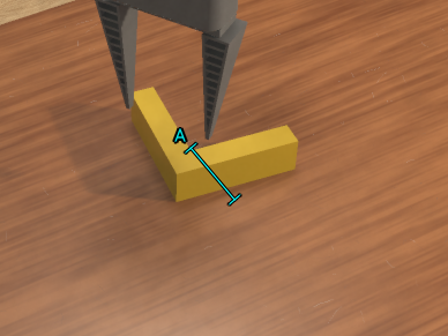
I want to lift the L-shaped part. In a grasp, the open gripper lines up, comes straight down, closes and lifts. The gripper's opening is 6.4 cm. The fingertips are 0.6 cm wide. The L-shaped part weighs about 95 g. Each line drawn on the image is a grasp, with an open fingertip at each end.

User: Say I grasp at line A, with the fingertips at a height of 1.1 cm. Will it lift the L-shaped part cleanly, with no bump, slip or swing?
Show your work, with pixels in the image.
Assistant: Open fingertips: (190, 148) and (234, 199)
Way in: clear.
The fingers overlap it by 1.9 cm from their tips.
Width at the pads: 2.0 cm
Once gripped, the pads press on it about 5° from head-on.
Weight: about 95 g
Center of mass: (199, 150), 2.3 cm horizontally from the middle of where it's gripped
The pads can hold that.
Answer: Yes.
